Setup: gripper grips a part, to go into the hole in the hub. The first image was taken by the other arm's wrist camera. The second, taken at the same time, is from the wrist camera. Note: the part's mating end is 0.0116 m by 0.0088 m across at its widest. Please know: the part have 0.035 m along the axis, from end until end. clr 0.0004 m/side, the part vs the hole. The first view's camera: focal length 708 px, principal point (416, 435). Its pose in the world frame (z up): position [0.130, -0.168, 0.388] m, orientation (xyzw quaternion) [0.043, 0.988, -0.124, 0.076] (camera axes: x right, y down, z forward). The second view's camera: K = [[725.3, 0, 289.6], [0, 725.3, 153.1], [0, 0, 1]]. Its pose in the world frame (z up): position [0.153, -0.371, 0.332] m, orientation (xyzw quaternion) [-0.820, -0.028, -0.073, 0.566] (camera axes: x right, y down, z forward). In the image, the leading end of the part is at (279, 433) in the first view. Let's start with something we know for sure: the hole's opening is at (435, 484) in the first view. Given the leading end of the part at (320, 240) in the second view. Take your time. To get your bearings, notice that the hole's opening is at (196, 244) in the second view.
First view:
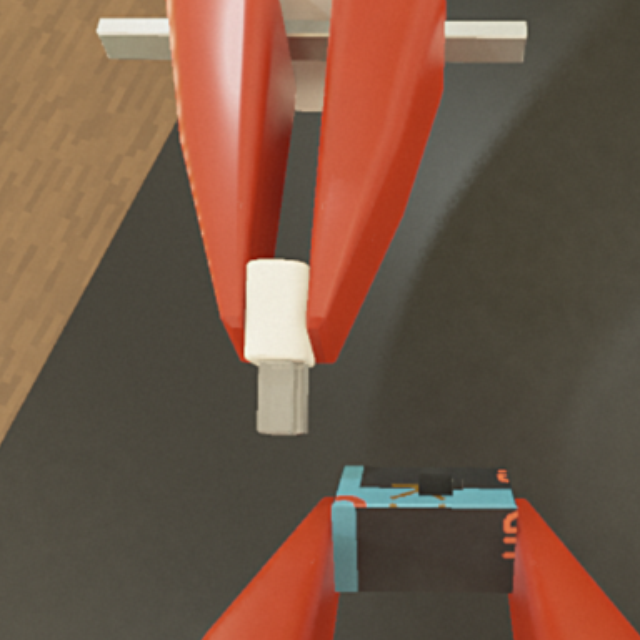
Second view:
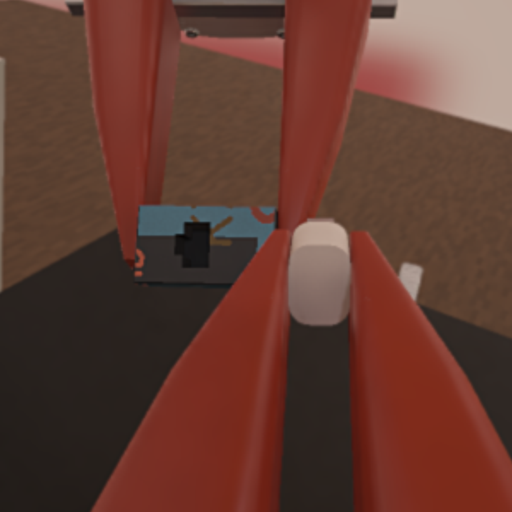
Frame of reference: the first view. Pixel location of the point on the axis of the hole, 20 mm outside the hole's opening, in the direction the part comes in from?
(436, 396)
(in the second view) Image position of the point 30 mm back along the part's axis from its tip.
(319, 277)
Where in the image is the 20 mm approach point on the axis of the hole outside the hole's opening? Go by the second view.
(183, 236)
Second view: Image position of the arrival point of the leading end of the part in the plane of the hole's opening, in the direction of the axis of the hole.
(319, 245)
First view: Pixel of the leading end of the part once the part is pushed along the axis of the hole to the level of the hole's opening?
(282, 484)
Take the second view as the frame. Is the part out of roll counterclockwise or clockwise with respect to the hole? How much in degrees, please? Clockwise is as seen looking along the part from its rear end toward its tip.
0°
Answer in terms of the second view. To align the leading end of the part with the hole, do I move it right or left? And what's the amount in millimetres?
Left, 33.3 mm
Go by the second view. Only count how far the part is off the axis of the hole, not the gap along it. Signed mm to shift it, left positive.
33.3 mm
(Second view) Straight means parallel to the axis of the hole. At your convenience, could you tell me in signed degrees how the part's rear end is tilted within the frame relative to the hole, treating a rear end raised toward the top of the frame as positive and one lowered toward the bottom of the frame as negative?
-21°
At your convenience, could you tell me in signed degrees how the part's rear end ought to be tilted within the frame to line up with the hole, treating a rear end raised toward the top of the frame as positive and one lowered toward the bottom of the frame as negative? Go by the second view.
+21°
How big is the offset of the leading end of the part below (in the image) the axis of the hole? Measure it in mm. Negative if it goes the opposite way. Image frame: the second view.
+0.3
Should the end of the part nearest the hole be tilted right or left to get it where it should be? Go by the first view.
right
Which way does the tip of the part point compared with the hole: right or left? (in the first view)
Left
